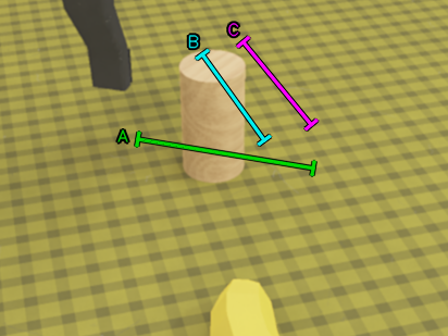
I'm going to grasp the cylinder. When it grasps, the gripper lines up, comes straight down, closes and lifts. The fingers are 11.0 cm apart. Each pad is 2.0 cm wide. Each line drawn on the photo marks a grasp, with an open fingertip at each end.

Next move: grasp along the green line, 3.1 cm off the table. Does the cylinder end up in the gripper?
No
